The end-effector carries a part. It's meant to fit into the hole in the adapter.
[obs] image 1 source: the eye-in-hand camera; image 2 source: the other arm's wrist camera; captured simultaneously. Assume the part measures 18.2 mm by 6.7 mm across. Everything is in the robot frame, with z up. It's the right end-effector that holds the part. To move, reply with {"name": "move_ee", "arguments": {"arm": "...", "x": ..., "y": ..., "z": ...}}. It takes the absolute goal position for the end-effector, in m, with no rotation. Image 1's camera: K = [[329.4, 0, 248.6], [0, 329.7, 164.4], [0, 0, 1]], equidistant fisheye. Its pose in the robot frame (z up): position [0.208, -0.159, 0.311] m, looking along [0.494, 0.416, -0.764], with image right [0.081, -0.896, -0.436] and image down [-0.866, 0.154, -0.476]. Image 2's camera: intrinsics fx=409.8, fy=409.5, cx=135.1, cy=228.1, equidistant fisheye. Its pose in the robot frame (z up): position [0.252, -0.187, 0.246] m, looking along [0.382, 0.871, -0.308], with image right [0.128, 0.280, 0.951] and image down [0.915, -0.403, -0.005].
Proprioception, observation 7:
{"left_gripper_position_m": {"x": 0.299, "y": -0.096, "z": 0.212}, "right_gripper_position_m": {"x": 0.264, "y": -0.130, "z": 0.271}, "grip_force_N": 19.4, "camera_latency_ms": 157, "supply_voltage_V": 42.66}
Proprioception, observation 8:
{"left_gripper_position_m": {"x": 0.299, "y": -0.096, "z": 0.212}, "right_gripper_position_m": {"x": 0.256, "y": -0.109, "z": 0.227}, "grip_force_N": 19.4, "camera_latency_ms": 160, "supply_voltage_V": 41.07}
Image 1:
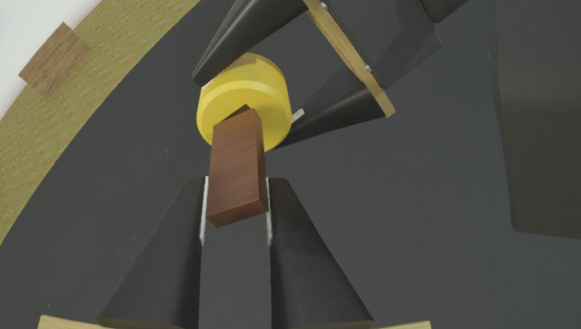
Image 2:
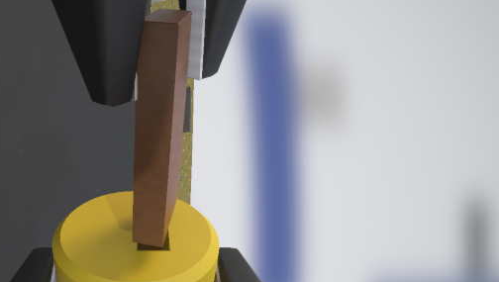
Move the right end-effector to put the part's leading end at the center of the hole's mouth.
{"name": "move_ee", "arguments": {"arm": "right", "x": 0.258, "y": -0.106, "z": 0.225}}
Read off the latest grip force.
19.4 N
